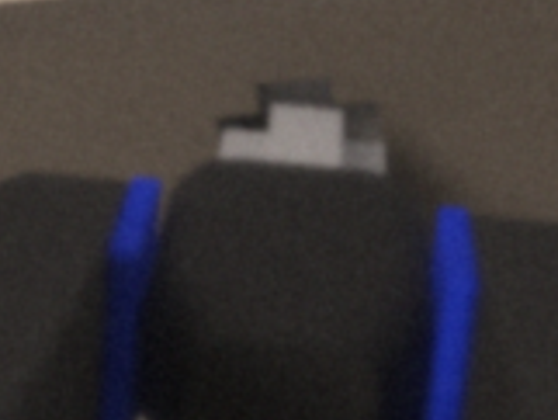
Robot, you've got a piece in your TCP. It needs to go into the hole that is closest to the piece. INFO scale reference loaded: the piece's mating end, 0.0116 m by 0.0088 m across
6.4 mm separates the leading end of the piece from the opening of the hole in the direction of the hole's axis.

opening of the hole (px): (303, 155)
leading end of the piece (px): (300, 178)
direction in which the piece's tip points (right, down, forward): [0.00, -0.40, 0.92]
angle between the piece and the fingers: 3°
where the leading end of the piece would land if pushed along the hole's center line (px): (303, 154)
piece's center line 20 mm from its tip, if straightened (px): (292, 266)
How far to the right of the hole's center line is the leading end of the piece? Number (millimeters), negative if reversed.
0
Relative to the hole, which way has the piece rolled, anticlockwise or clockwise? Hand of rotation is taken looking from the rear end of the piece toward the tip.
clockwise
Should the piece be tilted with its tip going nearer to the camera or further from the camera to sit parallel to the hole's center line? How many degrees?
further, 3°
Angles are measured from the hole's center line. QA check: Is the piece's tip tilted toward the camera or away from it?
The tip is tilted 3° toward the camera.
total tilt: 3°
